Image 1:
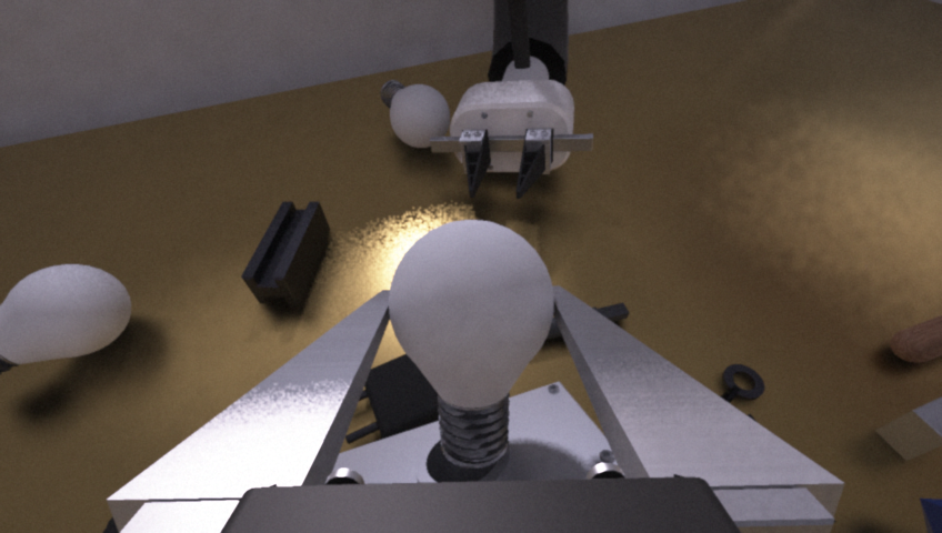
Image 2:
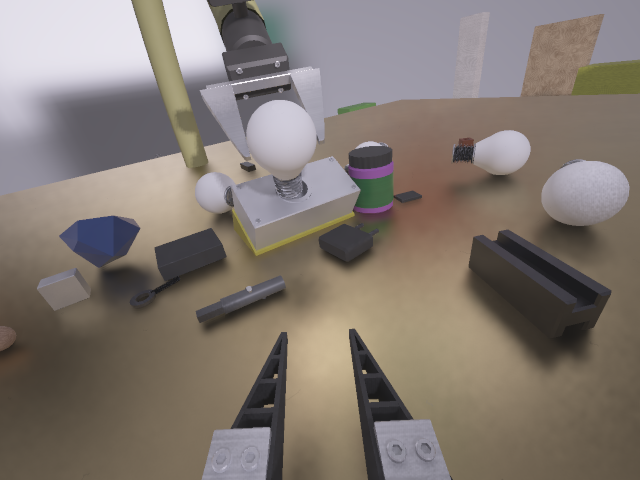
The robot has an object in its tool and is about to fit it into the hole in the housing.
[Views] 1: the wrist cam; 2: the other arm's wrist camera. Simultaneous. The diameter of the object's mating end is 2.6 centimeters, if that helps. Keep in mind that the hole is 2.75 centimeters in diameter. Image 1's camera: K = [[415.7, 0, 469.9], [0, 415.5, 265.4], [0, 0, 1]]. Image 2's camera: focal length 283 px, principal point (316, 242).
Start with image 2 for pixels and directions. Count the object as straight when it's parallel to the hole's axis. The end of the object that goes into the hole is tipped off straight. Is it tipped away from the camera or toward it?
away

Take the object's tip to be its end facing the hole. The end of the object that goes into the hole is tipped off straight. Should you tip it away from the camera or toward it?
toward

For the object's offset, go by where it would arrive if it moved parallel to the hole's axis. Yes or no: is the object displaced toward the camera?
Yes

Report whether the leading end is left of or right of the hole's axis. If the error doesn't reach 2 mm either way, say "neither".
Left

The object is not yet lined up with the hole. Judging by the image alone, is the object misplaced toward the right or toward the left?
Toward the left

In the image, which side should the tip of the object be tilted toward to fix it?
Left

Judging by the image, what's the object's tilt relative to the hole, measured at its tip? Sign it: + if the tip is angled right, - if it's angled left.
9.3°

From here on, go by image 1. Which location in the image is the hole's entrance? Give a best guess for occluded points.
(462, 455)

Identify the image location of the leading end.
(474, 444)

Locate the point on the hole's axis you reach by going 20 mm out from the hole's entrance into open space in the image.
(451, 411)

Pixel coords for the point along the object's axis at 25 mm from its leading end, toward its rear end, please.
(473, 386)

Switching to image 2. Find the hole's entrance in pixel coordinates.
(293, 187)

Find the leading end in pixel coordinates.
(289, 188)

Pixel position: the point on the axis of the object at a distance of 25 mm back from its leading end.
(286, 169)

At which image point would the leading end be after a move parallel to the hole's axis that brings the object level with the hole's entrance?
(289, 190)

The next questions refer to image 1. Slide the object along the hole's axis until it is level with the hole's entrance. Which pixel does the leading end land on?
(475, 448)
